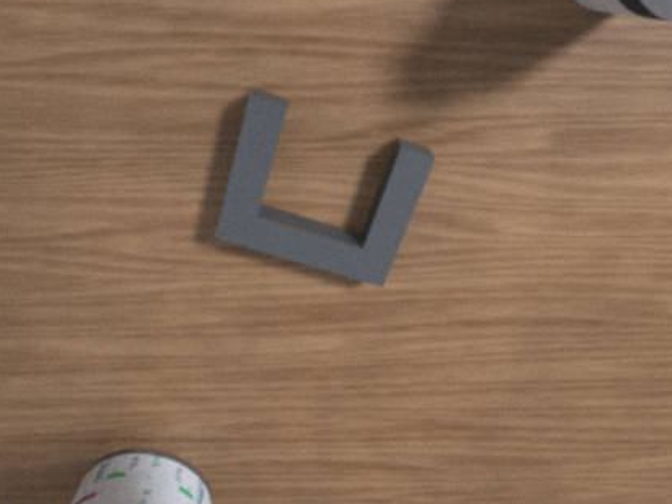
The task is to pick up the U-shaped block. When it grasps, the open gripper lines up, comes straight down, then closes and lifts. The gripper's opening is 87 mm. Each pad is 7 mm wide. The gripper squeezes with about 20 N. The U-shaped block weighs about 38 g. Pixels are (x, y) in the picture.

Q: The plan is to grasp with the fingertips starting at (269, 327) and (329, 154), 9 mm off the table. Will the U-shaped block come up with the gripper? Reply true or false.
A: true
